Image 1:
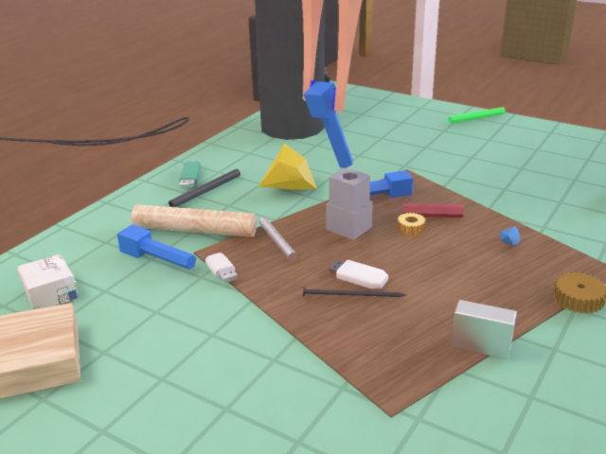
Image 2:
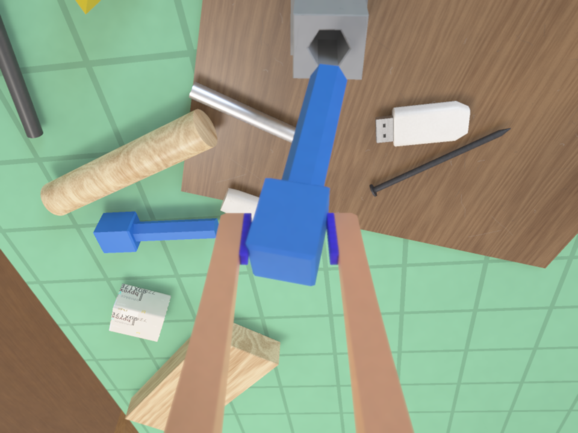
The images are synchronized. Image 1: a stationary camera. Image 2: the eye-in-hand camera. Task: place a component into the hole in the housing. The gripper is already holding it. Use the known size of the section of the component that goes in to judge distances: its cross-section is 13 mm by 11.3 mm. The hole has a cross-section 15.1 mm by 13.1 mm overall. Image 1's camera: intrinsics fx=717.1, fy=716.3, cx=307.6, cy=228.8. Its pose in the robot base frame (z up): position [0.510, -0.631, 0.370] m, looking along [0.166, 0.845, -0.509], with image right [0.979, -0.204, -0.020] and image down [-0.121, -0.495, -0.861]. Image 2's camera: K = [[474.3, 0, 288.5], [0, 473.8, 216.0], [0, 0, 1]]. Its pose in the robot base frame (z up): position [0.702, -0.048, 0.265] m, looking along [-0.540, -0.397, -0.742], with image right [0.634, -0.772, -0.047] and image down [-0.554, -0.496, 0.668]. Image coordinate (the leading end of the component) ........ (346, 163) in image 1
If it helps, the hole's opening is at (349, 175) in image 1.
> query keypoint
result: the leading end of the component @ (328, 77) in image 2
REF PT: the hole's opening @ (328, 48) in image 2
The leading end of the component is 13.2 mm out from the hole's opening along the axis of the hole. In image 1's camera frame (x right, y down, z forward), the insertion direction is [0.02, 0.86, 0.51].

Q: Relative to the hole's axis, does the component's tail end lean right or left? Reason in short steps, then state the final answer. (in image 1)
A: Tip at (346, 163)
50 mm back along its center line: (327, 114)
If it were straight, that would be at (346, 107)
The difference has a component of 18.7 px left
At about 1.24 px/mm, that's 18.7 / 1.24 = 15.1 mm
Its tail end leans asin(15.1 / 50) = 18° that way, so its tip points right
Answer: Left
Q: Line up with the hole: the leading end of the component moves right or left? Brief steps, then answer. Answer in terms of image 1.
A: Tip at (346, 163), hole at (349, 175)
Gap along the axis ≈ 13.2 mm
Pushed straight in, it lands at (346, 177)
Its miss has a component of 3.4 px left
Scale that way ≈ 1.17 px/mm
Offset = 3.4 / 1.17 = 2.9 mm
Answer: Right
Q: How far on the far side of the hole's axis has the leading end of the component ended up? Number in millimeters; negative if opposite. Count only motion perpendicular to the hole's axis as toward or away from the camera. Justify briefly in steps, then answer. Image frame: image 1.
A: Image 1: tip at (346, 163), hole at (349, 175)
Image 2: tip at (328, 77), hole at (328, 48)
Let g be the gap along the axis, d the offset away from image 1's camera, and s the offset to the right in image 1
s ≈ -2.9 mm
In image 1 it looks 10.0 mm out along the axis: 0.9 g + 0.44 d = 10.0
In image 2 it looks 9.6 mm out along the axis: 0.38 g - 0.8 d - 0.47 s = 9.6
Solving: g = 13.1 mm, d = -4.1 mm
Answer: -4.1
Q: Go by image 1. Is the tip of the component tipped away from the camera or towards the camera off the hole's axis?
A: Away
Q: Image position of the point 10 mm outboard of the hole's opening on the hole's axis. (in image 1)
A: (349, 165)
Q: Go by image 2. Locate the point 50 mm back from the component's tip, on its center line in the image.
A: (299, 194)
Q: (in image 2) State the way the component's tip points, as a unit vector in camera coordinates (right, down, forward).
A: [0.21, -0.83, 0.51]
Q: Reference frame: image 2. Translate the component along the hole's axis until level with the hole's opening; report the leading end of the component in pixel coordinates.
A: (328, 61)
